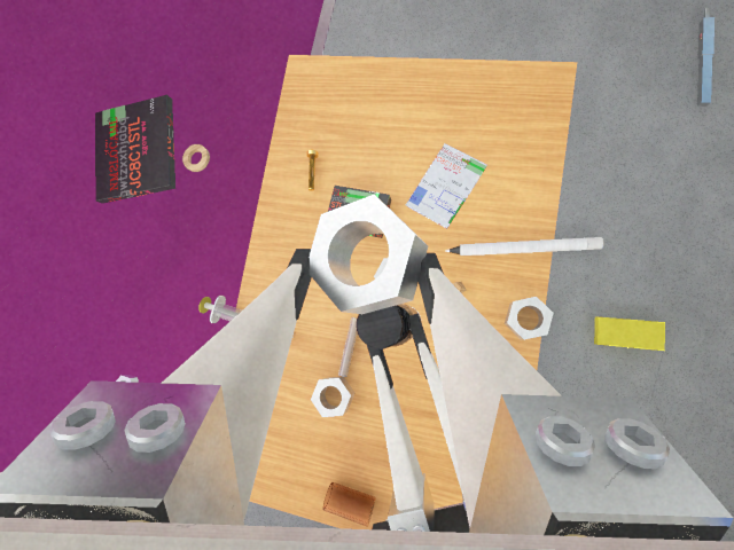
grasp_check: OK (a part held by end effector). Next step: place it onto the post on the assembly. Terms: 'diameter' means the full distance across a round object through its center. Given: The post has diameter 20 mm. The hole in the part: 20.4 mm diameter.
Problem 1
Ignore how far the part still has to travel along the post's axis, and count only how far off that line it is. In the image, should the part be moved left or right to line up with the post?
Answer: Left
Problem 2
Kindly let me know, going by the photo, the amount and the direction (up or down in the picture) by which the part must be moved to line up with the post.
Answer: Down, 22 mm
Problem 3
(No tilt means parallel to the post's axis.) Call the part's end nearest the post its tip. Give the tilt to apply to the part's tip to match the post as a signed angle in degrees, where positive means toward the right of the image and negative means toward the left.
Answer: -11.6°
